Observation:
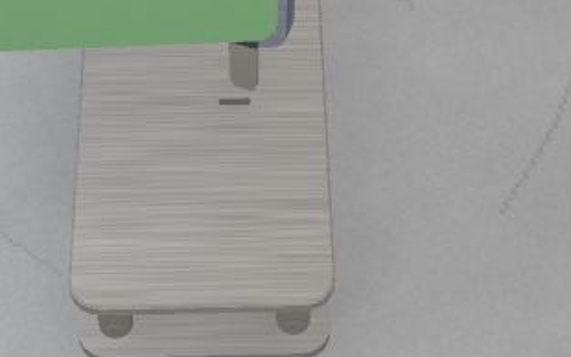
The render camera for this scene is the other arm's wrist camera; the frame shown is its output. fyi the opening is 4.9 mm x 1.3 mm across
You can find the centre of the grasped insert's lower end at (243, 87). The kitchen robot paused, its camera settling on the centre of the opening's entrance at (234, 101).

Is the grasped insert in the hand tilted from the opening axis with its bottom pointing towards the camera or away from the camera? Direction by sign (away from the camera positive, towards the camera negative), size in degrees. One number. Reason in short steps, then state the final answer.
If it were straight, the grasped insert would be seen about 35° from end-on
It's seen about 39° from end-on
Its top leans 39 - 35 = 4° away from the camera, so its bottom points towards the camera
Answer: -4

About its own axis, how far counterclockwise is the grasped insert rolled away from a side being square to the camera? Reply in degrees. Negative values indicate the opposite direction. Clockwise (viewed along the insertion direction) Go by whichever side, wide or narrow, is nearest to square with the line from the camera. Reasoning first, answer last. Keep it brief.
Across its bottom, its midline runs from (234, 84) to (252, 89)
Square to the camera, that would run from (234, 87) to (253, 87)
So it's rolled about 20° clockwise
Answer: -20

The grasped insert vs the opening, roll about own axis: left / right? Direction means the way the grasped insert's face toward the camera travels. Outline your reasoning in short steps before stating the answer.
Across its bottom, its midline runs from (234, 84) to (252, 89)
Matched to the opening, that would run from (234, 87) to (253, 87)
So it's rolled about 21° left
Answer: Left

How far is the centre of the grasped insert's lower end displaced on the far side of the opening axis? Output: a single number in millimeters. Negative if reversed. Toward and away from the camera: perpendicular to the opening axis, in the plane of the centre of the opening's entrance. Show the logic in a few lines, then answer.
Bottom at (243, 87), opening at (234, 101)
Gap along the axis ≈ 1.2 mm
Pushed straight in, it lands at (243, 91)
Its miss has a component of 9.7 px away from the camera
Scale that way ≈ 5.49 px/mm
Offset = 9.7 / 5.49 = 1.8 mm
Answer: 1.8

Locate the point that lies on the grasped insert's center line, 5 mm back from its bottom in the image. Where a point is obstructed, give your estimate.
(243, 66)

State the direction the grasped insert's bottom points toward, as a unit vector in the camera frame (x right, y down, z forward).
[-0.03, 0.66, 0.75]
